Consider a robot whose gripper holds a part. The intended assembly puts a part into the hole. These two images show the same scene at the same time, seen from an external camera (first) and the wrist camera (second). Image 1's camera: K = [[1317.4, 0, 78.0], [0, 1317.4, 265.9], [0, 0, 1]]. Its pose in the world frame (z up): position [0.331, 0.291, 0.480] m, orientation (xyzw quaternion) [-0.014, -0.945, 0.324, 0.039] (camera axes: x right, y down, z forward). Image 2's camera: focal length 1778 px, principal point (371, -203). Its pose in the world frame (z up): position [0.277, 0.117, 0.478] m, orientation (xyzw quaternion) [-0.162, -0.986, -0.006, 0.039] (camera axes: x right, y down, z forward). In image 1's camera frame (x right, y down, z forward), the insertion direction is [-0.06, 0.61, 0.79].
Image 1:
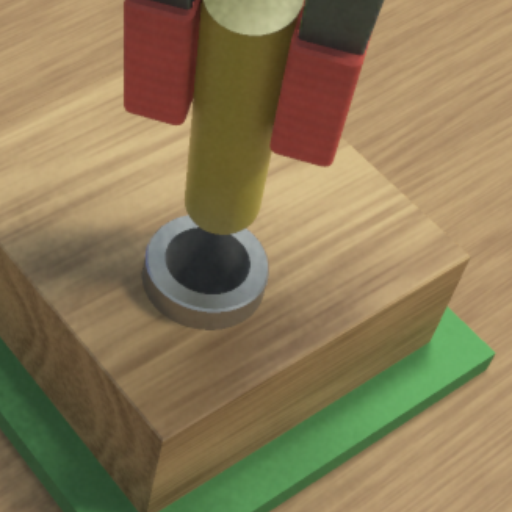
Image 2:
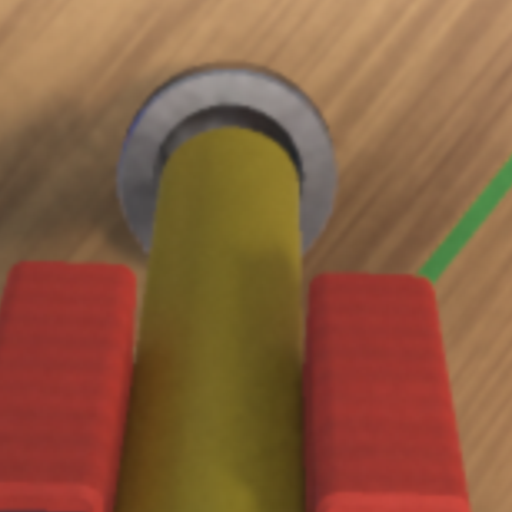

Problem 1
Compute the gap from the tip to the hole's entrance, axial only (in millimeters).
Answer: 13.8
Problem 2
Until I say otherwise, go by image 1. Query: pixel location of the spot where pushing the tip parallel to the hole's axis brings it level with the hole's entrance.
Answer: (210, 252)
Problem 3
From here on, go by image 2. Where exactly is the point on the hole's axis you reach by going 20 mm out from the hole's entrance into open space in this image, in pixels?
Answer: (227, 227)
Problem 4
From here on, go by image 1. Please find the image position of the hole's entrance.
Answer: (207, 260)
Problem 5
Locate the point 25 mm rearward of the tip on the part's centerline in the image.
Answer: (233, 123)
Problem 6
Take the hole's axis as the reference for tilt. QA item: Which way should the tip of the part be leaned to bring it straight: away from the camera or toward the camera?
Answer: The tip should be leaned 15° toward the camera.
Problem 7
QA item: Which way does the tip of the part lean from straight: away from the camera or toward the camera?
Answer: The tip leans 15° away from the camera.
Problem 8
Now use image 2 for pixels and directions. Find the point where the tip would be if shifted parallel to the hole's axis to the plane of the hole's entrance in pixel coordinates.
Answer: (229, 160)
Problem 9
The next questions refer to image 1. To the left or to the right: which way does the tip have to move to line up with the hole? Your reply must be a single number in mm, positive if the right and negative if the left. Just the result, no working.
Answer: -0.2
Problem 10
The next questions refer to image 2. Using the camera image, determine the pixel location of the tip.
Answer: (229, 191)
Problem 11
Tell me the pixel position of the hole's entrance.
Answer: (228, 178)
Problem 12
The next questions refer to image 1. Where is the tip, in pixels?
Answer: (222, 200)
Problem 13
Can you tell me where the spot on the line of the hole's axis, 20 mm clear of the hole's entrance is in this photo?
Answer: (225, 183)
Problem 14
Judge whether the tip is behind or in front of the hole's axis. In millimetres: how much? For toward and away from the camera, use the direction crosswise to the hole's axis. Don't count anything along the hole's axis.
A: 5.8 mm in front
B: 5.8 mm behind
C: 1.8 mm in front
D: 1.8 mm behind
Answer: D
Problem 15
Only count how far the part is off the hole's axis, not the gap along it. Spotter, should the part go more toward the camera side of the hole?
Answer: Yes
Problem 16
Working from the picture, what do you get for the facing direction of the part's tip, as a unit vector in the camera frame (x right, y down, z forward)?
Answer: [0.03, 0.41, 0.91]
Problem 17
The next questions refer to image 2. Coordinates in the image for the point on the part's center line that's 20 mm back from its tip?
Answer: (222, 308)
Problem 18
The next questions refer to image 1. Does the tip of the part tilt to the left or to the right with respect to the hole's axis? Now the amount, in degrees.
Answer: 2 degrees right
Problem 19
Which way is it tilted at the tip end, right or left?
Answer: right
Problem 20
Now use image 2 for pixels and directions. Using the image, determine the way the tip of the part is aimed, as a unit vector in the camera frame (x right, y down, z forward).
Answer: [-0.05, -0.25, 0.97]
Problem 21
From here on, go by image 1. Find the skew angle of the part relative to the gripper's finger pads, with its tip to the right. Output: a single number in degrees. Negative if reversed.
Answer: 0
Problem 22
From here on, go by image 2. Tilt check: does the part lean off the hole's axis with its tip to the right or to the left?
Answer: Right
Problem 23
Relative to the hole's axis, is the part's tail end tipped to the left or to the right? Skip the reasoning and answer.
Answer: Left
